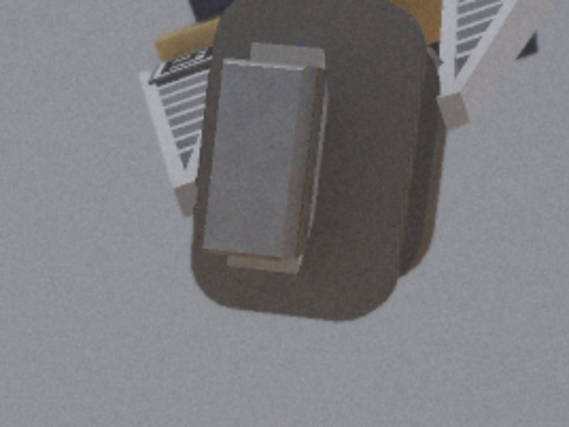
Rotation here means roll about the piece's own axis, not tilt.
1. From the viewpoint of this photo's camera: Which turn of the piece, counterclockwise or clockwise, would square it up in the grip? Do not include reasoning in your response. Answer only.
counterclockwise

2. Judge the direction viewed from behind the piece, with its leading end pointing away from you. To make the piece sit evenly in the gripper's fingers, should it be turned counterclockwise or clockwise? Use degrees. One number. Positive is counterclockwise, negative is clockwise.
-24

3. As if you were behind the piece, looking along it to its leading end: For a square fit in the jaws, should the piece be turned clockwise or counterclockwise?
clockwise
